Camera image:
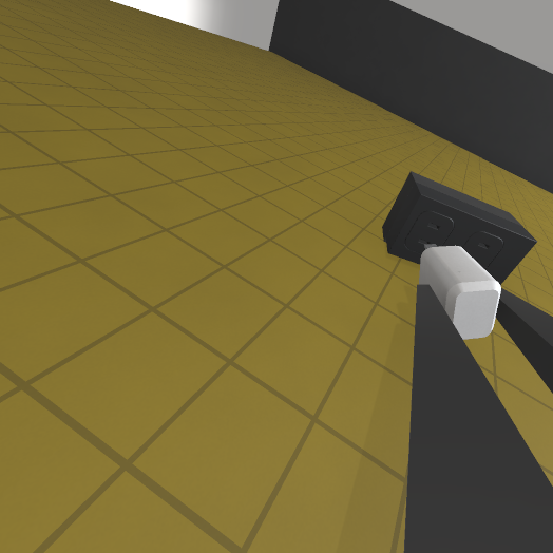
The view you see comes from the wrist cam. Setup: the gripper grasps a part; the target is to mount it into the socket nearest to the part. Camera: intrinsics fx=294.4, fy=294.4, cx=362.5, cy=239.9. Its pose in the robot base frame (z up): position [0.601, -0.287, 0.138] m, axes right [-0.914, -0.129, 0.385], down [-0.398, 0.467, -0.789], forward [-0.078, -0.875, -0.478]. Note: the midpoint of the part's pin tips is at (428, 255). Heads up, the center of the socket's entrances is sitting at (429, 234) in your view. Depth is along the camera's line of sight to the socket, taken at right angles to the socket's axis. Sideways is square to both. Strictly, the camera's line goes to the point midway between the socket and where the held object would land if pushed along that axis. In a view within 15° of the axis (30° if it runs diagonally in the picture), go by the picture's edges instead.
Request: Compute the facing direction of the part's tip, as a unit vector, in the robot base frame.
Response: [0.21, -0.96, -0.17]
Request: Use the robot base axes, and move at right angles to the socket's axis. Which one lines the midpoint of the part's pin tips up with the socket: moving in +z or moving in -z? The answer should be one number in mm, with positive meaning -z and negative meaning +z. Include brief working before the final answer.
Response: Move right ≈ 4.4 mm, along [-0.69, -0.10, 0.71]
Move away from the camera ≈ 2.6 mm, along [-0.71, -0.10, -0.70]
z: 4.4 × 0.71 + 2.6 × -0.7 = 1.3 mm
So: -1.3
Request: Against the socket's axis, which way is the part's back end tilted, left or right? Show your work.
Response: Tip at (428, 255)
50 mm back along its center line: (469, 309)
If it were straight, that would be at (451, 322)
The difference has a component of 21.4 px right
At about 2.47 px/mm, that's 21.4 / 2.47 = 8.7 mm
Its back end leans asin(8.7 / 50) = 10° that way, so its tip points left
So: Right
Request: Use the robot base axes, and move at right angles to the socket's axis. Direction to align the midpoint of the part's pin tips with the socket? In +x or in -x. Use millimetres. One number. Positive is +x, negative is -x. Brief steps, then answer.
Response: Move right ≈ 4.4 mm, along [-0.69, -0.10, 0.71]
Move away from the camera ≈ 2.6 mm, along [-0.71, -0.10, -0.70]
x: 4.4 × -0.69 + 2.6 × -0.71 = -4.9 mm
So: -4.9
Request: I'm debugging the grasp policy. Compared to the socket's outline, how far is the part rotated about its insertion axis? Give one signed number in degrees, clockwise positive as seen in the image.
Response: -23°
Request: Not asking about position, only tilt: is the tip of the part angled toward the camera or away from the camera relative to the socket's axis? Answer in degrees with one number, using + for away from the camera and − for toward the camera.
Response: 4
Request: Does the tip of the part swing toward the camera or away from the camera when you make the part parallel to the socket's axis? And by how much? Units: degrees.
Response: Toward, 4°
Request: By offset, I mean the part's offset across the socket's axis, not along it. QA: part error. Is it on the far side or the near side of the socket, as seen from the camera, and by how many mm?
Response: Near side, 2.6 mm
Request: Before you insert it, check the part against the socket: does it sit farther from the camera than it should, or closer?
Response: Closer
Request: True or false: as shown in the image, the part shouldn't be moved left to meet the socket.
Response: True
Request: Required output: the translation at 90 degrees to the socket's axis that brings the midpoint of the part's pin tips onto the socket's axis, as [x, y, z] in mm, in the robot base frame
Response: [-4.9, -0.7, 1.4]
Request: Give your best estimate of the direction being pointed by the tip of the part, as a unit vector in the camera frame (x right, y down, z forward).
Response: [-0.13, -0.40, 0.91]
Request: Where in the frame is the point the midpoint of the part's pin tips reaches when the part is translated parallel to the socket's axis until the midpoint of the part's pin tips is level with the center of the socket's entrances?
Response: (421, 233)
